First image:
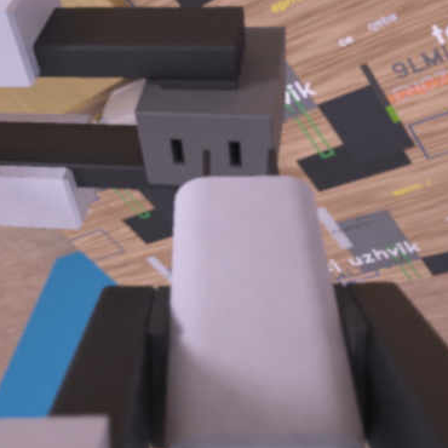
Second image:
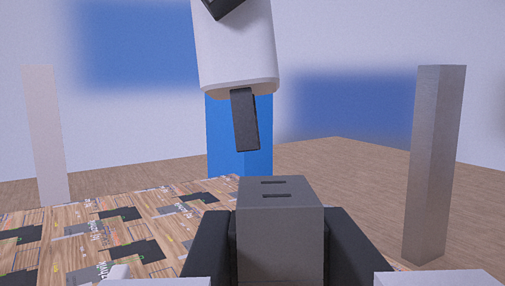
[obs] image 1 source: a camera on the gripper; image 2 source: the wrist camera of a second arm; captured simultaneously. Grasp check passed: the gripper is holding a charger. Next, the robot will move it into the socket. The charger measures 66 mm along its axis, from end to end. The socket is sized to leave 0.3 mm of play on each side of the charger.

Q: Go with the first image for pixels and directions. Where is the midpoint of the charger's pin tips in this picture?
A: (238, 160)

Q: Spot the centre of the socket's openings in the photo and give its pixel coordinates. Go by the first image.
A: (206, 153)

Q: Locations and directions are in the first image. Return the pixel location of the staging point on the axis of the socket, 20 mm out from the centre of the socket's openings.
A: (189, 221)

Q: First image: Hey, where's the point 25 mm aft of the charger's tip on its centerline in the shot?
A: (245, 250)

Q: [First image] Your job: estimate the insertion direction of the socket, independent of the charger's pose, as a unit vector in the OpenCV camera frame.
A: [0.16, -0.70, 0.70]

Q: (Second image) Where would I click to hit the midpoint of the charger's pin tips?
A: (249, 151)

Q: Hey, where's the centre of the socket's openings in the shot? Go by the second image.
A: (275, 188)

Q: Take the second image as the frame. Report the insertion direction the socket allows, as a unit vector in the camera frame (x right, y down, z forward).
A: [0.03, 0.99, 0.16]

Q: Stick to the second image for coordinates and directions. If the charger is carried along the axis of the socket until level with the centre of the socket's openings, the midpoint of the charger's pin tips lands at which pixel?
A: (250, 180)

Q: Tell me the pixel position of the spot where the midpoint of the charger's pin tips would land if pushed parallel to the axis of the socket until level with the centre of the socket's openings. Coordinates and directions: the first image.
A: (244, 130)

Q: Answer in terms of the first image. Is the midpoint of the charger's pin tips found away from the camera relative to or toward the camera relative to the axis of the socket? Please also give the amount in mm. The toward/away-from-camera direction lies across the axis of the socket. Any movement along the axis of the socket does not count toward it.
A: 8.8 mm toward

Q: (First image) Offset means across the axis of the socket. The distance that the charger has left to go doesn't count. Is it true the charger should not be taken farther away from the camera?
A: No

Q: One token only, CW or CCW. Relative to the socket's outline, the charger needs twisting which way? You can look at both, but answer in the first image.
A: CCW

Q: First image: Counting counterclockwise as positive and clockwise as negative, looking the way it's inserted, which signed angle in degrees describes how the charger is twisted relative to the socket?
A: -4°

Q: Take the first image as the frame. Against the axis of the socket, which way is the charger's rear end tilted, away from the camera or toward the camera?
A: toward

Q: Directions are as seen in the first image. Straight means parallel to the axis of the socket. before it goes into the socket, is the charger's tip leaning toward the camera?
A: no

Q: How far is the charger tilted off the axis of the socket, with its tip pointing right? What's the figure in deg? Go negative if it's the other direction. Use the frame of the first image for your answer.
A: -9

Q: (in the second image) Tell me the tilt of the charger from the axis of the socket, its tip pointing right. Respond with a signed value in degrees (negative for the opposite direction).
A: 5
